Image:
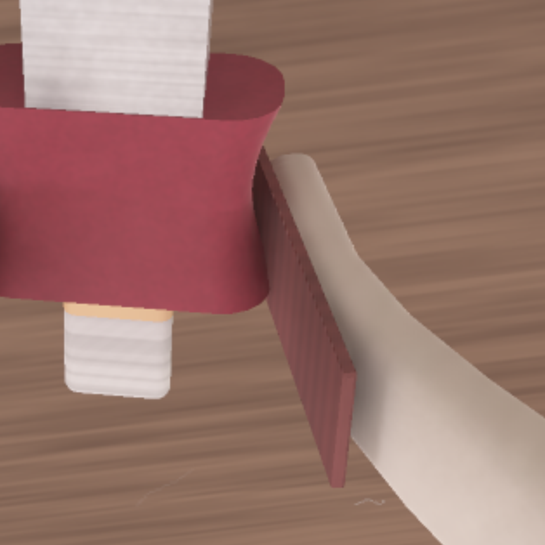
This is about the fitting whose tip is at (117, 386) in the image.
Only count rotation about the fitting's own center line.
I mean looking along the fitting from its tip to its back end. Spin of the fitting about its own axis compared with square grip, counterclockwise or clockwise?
counterclockwise

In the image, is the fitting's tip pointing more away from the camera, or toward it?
away

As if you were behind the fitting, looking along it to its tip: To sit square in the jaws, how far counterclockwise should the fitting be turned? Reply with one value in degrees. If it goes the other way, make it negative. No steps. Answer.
13

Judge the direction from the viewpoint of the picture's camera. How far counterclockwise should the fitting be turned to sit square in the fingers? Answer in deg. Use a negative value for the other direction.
13

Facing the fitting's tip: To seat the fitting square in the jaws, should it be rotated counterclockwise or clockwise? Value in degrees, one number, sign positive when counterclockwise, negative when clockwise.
-13
